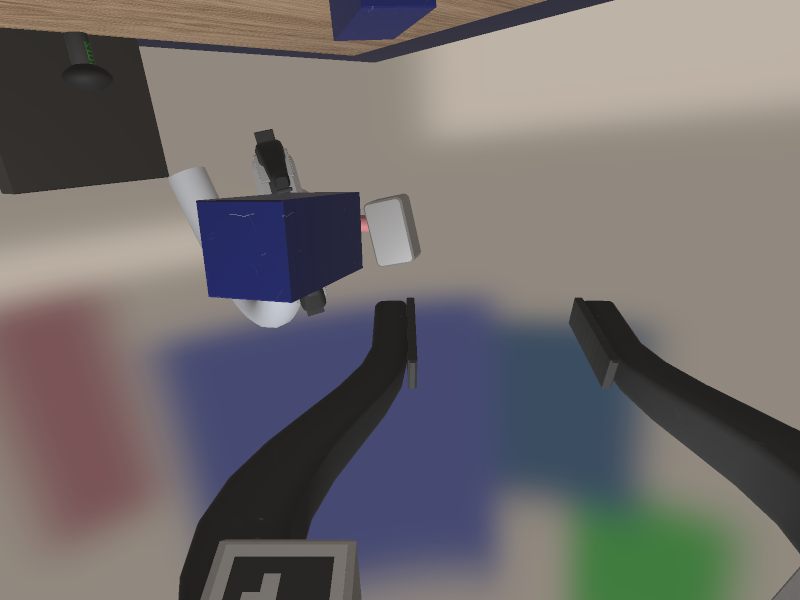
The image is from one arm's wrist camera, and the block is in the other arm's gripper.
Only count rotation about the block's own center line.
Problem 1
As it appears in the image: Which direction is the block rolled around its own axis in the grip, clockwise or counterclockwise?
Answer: clockwise
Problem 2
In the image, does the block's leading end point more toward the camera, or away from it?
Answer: toward
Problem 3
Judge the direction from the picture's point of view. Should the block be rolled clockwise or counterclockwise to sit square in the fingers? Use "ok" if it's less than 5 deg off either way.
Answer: counterclockwise
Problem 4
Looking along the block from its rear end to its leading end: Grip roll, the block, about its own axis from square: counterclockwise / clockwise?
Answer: counterclockwise
